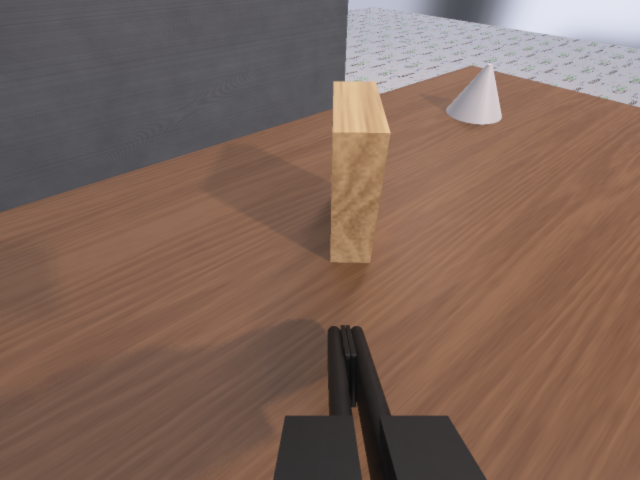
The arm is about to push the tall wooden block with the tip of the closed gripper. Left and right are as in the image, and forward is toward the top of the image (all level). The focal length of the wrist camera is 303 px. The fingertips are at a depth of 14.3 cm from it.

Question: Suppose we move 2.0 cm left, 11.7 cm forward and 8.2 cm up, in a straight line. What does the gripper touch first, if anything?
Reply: The tall wooden block

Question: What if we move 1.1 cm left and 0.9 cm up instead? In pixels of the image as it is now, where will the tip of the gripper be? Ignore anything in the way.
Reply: (320, 338)

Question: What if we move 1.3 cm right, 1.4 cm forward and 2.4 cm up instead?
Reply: (374, 291)

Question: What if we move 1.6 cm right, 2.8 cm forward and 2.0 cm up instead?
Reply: (377, 272)
